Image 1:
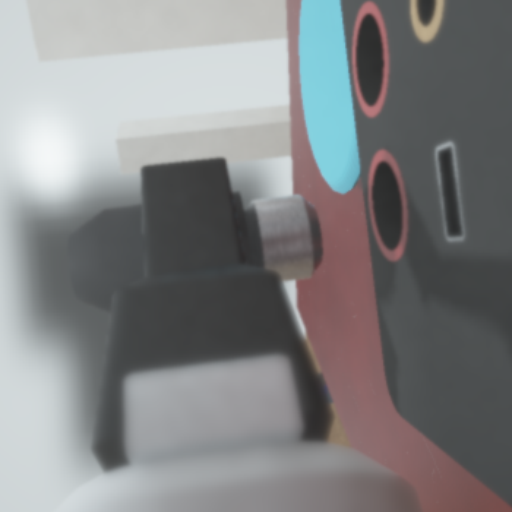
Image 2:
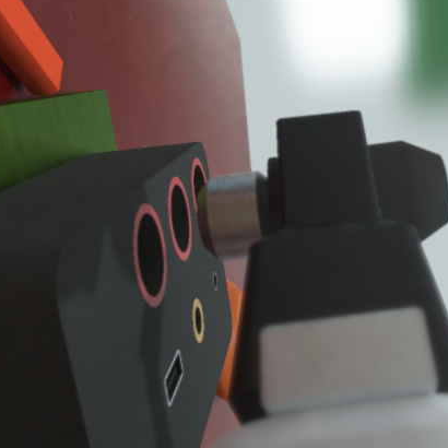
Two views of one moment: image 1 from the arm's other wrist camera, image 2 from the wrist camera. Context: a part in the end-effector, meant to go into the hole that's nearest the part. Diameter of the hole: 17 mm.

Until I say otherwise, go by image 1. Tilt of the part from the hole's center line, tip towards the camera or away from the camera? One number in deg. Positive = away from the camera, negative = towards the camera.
-1
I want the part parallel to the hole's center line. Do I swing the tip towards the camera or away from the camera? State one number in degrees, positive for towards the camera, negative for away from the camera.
-1
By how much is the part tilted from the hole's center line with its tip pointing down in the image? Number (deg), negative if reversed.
-1
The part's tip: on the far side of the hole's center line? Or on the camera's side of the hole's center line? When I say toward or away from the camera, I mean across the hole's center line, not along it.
Far side
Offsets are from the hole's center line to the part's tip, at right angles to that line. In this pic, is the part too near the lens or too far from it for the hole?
Too far
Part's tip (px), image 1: [315, 234]
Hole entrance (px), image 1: [386, 205]
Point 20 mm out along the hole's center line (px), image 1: [281, 217]
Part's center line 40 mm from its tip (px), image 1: [113, 262]
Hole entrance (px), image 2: [151, 254]
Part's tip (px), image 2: [204, 220]
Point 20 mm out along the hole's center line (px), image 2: [250, 242]
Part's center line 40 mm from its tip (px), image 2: [408, 193]
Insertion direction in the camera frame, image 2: [-0.99, 0.11, -0.06]
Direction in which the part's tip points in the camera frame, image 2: [-0.99, 0.13, -0.04]
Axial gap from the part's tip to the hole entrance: 12.5 mm
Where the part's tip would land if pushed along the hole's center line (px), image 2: [139, 228]
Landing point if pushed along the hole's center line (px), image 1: [377, 227]
